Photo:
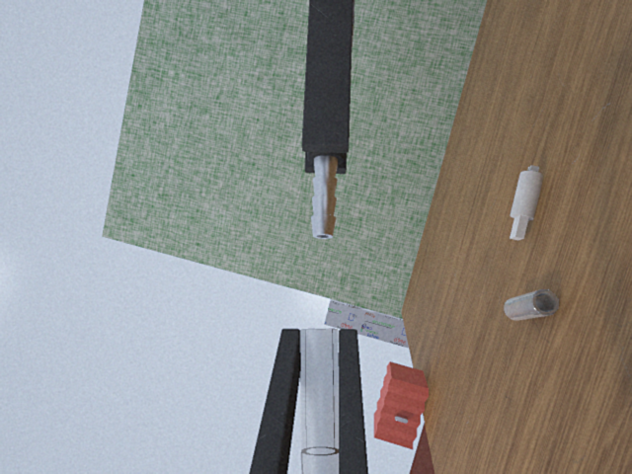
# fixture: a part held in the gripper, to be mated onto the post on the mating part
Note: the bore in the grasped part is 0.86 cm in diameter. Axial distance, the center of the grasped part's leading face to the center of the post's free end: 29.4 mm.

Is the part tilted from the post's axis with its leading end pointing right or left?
Left
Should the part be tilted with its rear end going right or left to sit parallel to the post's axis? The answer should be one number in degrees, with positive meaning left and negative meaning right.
3
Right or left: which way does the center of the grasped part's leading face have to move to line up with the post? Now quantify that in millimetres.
0 mm
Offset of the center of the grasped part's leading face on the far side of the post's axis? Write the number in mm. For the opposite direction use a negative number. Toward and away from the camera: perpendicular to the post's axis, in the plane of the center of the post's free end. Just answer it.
2
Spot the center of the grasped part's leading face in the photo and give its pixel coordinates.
(318, 329)
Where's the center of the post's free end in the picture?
(322, 236)
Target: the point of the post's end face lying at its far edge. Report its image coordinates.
(322, 238)
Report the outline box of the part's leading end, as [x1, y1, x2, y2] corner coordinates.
[300, 328, 337, 329]
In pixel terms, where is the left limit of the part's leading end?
(300, 329)
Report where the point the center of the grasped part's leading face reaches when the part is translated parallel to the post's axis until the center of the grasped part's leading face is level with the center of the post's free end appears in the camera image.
(322, 237)
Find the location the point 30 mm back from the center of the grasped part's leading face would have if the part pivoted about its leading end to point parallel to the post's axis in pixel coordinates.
(314, 430)
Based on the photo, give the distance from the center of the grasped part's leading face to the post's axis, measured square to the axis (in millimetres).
2 mm
